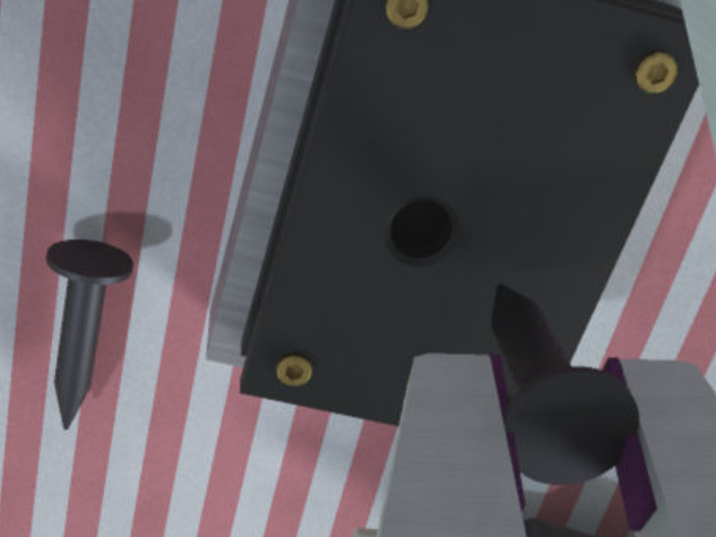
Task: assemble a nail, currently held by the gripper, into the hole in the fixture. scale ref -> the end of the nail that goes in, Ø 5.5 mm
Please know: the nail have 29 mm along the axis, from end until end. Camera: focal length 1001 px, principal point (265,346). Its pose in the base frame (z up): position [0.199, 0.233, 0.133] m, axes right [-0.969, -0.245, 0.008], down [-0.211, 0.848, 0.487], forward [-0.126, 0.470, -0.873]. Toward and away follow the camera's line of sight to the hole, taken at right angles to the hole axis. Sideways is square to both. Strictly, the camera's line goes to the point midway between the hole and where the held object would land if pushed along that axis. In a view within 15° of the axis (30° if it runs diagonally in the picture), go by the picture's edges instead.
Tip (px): (500,287)
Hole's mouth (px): (422,232)
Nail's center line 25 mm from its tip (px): (558,405)
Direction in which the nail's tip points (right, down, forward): [-0.01, -0.49, 0.87]
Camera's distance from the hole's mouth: 11.5 cm
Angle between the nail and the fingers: 24°
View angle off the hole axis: 24°
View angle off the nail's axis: 29°
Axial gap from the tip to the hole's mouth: 2.8 mm
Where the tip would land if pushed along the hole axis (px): (494,276)
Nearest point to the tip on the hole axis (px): (425,242)

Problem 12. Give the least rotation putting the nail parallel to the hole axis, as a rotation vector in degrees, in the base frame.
[0, 0, 0]

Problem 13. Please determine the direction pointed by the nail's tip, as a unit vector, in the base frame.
[0.00, 0.00, -1.00]

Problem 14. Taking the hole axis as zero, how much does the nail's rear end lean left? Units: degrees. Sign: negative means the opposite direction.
0

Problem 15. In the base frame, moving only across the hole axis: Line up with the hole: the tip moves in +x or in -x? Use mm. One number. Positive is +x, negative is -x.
+9.9

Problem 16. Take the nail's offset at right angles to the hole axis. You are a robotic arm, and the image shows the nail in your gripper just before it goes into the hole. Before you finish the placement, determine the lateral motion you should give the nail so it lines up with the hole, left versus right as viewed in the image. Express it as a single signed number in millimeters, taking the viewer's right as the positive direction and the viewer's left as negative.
-5.5 mm

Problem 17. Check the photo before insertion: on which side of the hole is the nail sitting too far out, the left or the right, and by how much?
The right, 5.5 mm

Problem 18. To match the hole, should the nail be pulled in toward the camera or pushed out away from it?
Pulled in

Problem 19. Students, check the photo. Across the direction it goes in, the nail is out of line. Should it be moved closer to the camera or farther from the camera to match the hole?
Closer
